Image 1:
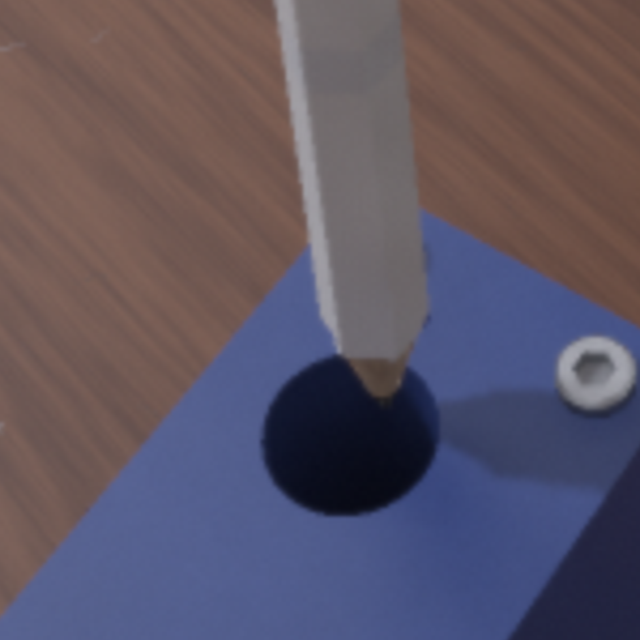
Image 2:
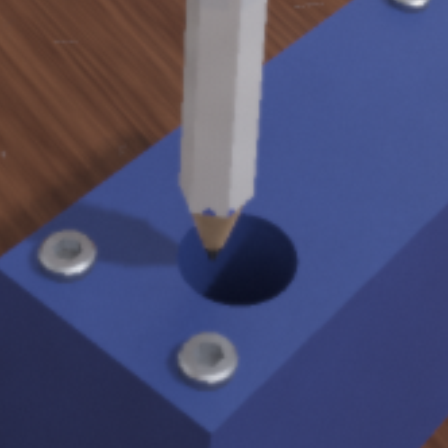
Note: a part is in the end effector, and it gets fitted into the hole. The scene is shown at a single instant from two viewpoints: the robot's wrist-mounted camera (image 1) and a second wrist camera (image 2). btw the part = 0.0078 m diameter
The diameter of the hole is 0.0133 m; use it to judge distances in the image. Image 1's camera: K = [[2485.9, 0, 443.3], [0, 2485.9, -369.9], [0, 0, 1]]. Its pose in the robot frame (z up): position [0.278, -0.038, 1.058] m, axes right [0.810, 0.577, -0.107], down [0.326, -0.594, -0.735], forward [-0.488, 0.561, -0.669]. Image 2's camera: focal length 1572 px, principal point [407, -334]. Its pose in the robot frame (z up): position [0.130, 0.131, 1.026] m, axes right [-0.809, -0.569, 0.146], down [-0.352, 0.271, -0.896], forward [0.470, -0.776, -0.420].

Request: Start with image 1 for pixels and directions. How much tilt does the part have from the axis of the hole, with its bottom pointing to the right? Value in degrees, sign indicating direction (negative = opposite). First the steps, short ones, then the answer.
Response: Bottom at [385, 403]
30 mm back along its center line: [353, 136]
If it were straight, that would be at [329, 161]
The difference has a component of 29.3 px to the right
At about 15.3 px/mm, that's 29.3 / 15.3 = 1.9 mm
Its back end leans asin(1.9 / 30) = 4° that way, so its bottom points to the left
=> -4

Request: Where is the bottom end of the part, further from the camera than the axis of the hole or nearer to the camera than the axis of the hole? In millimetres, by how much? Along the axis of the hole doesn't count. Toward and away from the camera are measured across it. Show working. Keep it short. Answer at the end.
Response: Image 1: bottom at [385, 403], hole at [350, 432]
Image 2: bottom at [212, 257], hole at [237, 258]
Let g be the gap along the axis, d the offset away from image 1's camera, and s the offset to the right in image 1
s ≈ 3.0 mm
In image 1 it looks 1.2 mm out along the axis: 0.51 g + 0.86 d - 0.01 s = 1.2
In image 2 it looks -0.3 mm out along the axis: 0.69 g - 0.7 d - 0.18 s = -0.3
Solving: g = 1.1 mm, d = 0.8 mm
=> further, 0.8 mm

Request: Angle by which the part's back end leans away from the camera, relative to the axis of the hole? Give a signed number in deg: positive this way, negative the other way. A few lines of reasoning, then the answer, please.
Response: If it were straight, the part would be seen about 31° from end-on
It's seen about 35° from end-on
Its back end leans 35 - 31 = 4° further from the camera, so its bottom points nearer to the camera
=> +4

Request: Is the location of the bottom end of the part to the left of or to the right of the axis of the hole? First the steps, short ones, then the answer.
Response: Bottom at [385, 403], hole at [350, 432]
Gap along the axis ≈ 1.2 mm
Pushed straight in, it lands at [387, 412]
Its miss has a component of 40.9 px to the right
Scale that way ≈ 13.68 px/mm
Offset = 40.9 / 13.68 = 3.0 mm
=> right
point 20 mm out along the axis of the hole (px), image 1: [311, 279]
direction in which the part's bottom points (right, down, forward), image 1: [0.06, 0.78, 0.62]
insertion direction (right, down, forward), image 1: [0.11, 0.74, 0.67]
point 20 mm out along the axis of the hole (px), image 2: [257, 116]
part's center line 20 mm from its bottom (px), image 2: [219, 123]
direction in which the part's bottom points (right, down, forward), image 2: [-0.10, 0.87, 0.48]
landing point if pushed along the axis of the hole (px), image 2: [211, 265]

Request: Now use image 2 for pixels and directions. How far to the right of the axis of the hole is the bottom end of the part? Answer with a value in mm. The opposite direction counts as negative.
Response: -2.7
